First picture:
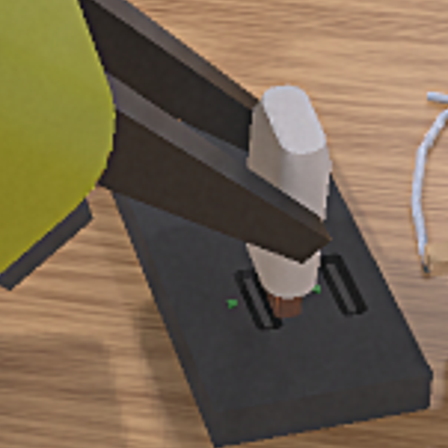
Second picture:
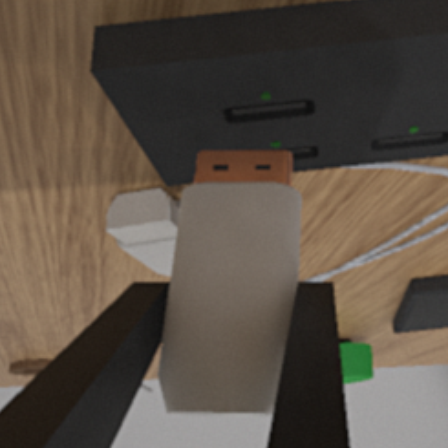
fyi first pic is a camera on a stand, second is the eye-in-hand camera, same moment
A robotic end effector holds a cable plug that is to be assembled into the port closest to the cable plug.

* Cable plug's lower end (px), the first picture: (275, 283)
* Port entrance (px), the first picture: (258, 299)
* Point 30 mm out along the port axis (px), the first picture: (263, 193)
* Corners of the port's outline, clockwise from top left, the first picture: (231, 271), (257, 267), (285, 327), (258, 332)
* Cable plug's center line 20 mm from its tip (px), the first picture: (282, 219)
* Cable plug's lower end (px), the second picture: (245, 156)
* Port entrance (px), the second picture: (269, 111)
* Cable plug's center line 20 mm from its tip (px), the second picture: (238, 248)
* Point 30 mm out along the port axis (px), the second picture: (279, 245)
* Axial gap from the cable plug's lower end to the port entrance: 9.3 mm
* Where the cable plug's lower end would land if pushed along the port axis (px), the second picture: (243, 119)
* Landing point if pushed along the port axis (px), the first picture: (273, 315)

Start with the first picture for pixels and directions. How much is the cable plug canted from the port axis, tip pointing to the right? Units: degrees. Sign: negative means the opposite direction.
-2

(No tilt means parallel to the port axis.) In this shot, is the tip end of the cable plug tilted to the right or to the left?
It's tilted to the left.

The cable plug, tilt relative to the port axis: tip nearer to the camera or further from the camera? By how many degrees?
6° further

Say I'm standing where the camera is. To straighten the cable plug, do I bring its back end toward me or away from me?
Away

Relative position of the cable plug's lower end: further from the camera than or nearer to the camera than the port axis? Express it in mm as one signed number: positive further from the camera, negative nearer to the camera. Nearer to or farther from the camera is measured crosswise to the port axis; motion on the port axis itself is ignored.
-4.8

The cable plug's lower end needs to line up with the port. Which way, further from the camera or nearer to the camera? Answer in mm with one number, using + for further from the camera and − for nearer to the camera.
4.8

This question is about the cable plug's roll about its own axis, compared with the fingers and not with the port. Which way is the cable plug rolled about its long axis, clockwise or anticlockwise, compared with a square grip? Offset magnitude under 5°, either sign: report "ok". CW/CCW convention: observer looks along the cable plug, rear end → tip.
ok

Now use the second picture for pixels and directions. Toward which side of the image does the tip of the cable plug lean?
Right

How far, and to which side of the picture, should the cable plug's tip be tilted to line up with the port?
7° to the left
